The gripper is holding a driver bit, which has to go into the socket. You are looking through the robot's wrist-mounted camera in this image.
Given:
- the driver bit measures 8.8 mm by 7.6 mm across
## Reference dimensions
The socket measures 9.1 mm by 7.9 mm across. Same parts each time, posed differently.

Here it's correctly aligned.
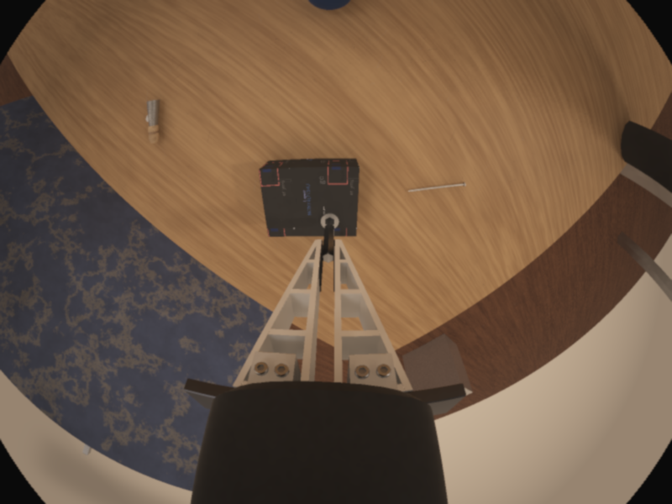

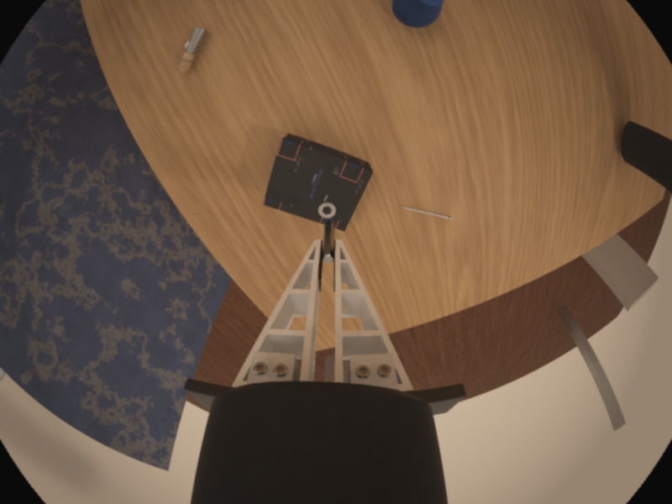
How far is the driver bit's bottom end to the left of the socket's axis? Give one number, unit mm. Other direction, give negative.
-2.6
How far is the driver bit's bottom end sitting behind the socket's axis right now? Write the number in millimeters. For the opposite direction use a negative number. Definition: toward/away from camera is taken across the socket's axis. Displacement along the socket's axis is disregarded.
0.5
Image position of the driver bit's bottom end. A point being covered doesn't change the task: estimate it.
(329, 224)
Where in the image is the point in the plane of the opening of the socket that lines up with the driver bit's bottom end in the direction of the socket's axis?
(329, 211)
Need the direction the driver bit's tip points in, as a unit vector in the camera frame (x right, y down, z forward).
[0.00, -0.66, 0.75]

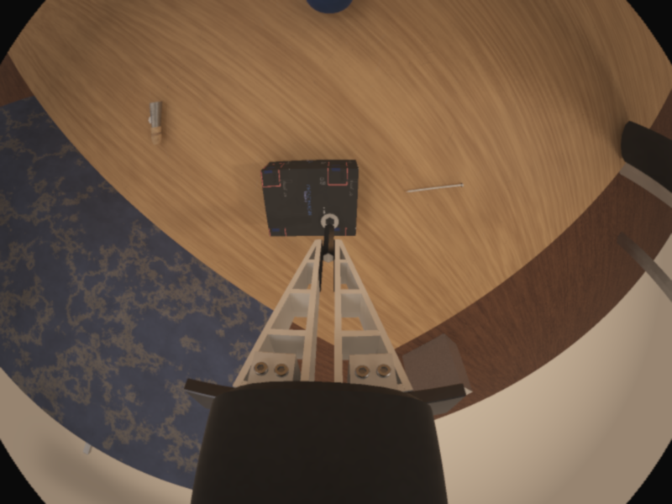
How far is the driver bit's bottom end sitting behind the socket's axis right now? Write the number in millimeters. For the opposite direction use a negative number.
-2.2
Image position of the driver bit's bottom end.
(329, 227)
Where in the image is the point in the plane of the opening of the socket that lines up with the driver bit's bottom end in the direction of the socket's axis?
(329, 219)
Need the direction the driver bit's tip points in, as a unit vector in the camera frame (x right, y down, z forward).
[0.00, -0.57, 0.82]
